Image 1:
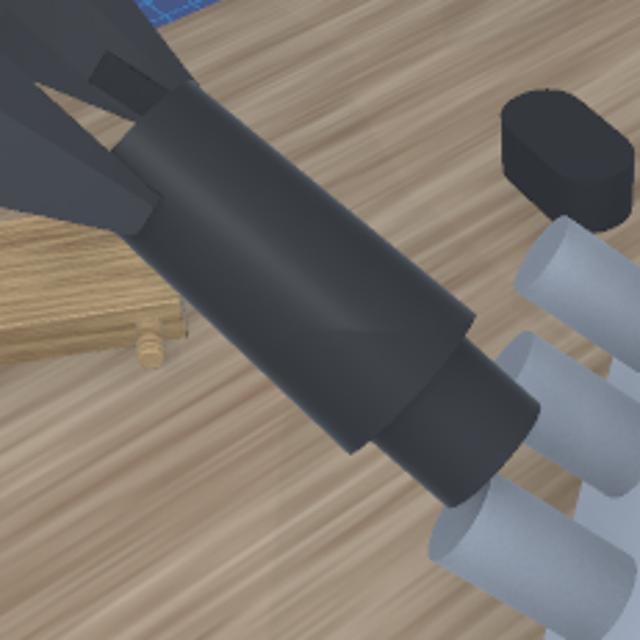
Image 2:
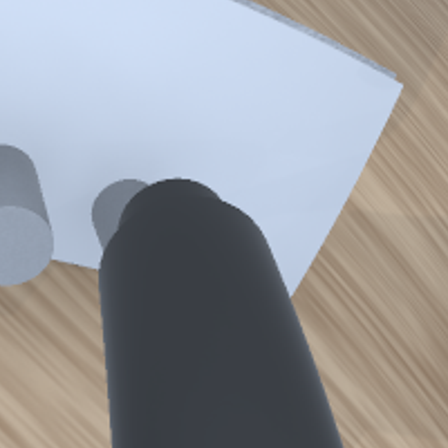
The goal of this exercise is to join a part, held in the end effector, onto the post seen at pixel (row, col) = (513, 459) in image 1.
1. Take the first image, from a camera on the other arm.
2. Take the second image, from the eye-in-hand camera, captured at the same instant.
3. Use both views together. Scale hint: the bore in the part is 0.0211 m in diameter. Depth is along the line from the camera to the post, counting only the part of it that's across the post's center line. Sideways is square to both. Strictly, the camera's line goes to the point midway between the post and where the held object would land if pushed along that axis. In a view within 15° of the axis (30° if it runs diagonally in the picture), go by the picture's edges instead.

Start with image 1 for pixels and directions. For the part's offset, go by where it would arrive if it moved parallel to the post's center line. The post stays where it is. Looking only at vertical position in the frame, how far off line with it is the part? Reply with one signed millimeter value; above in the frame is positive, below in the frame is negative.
+11.9 mm

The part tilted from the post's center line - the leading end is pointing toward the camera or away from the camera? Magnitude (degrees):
Toward, 7.0°

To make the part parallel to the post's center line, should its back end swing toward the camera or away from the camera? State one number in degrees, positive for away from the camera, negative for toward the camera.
-7.0

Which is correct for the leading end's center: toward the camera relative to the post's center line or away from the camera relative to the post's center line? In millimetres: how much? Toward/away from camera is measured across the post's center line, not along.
Toward, 8.4 mm
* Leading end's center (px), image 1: [494, 455]
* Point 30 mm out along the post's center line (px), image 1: [319, 428]
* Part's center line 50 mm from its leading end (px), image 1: [278, 265]
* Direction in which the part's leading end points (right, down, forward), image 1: [0.73, 0.67, 0.17]
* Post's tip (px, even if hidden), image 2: [159, 281]
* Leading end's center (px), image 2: [174, 232]
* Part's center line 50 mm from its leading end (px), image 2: [211, 386]
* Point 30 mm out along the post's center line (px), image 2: [199, 371]
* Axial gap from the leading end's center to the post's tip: 2.7 mm
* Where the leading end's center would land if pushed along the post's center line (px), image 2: [170, 225]
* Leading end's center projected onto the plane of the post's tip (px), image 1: [507, 463]

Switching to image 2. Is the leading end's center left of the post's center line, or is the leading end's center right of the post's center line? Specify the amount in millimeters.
Right, 7.9 mm

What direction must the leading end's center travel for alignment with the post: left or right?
Left
